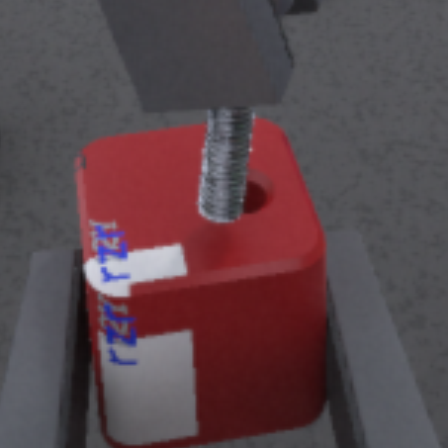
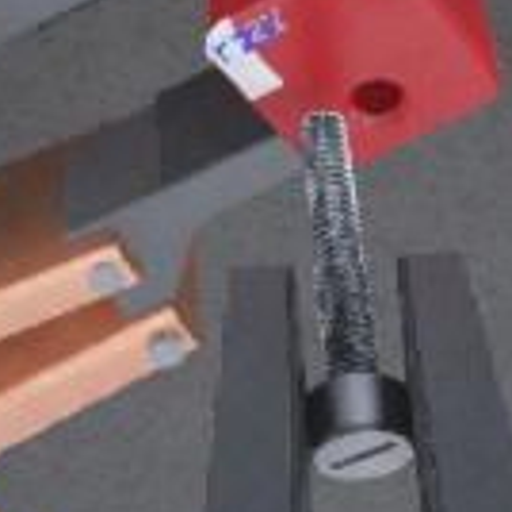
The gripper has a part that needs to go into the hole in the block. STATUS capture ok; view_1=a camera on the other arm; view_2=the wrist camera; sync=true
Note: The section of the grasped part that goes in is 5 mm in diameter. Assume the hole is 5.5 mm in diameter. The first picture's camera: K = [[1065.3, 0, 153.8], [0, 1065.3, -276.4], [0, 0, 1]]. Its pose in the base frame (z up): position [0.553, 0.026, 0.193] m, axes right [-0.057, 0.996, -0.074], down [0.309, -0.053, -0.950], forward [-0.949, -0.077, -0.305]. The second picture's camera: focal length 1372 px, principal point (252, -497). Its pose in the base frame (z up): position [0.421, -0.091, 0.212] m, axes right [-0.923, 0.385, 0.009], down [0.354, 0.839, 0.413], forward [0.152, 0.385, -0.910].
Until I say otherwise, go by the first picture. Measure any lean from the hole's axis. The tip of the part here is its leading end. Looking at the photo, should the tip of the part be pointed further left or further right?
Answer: It should be pointed further right.

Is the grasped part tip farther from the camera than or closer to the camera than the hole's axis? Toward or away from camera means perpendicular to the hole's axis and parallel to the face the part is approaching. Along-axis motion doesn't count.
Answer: closer

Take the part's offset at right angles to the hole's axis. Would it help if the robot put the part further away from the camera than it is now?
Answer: Yes

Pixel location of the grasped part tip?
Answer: (219, 207)

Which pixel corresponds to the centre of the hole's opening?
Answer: (242, 190)

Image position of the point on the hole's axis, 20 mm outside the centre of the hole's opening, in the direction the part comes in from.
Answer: (237, 39)

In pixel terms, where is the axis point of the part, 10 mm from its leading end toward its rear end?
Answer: (229, 131)

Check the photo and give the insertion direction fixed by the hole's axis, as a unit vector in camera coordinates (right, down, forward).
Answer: [0.05, 0.95, 0.31]

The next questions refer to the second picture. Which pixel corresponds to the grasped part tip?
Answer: (322, 123)

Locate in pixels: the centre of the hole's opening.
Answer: (377, 104)

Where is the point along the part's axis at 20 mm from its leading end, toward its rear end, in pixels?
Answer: (346, 321)

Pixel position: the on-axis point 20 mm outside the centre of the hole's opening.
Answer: (398, 281)

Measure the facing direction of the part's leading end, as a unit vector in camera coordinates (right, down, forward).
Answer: [-0.07, -0.54, 0.84]

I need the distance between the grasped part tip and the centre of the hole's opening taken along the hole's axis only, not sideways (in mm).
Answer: 2.5

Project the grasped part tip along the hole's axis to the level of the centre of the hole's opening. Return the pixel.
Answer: (321, 104)

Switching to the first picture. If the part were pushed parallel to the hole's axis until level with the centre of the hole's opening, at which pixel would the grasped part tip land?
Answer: (220, 226)
